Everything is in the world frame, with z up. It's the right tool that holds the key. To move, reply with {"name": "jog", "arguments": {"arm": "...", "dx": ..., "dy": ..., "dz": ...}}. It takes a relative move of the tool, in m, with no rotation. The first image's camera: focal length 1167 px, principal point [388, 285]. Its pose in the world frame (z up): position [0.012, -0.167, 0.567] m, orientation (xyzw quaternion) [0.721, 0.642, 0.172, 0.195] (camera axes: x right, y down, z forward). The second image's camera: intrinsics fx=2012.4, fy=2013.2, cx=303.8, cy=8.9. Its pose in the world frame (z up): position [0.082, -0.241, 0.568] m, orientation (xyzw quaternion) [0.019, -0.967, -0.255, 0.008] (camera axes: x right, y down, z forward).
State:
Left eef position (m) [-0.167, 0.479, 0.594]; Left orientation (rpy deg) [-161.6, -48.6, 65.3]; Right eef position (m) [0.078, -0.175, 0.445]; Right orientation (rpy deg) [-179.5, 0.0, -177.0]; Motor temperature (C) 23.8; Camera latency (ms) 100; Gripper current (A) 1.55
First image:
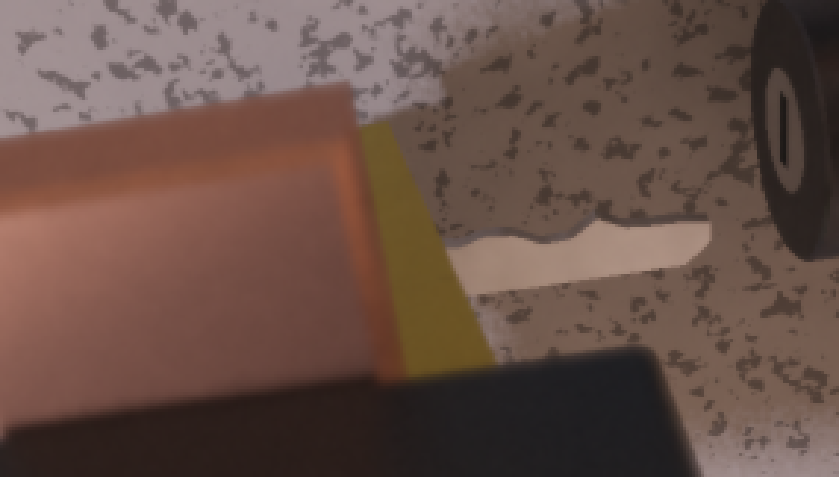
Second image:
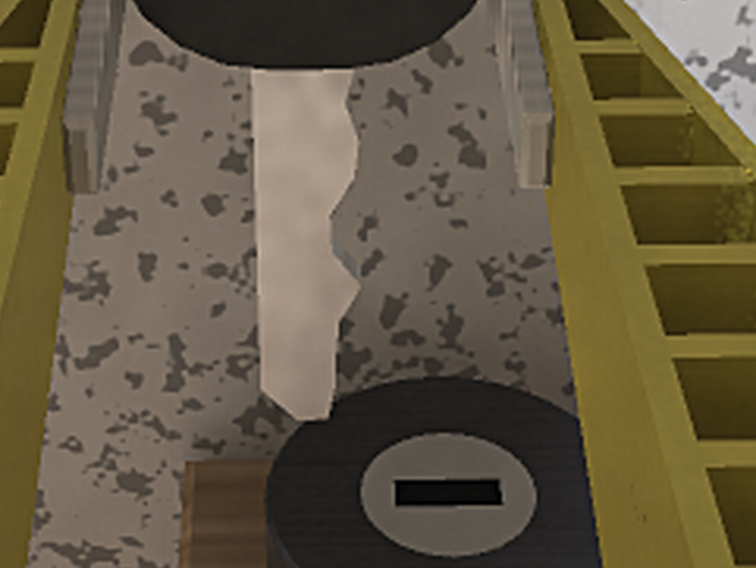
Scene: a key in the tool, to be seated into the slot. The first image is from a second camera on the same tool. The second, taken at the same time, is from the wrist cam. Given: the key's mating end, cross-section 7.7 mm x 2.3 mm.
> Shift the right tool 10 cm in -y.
{"name": "jog", "arguments": {"arm": "right", "dx": 0.000, "dy": -0.100, "dz": 0.000}}
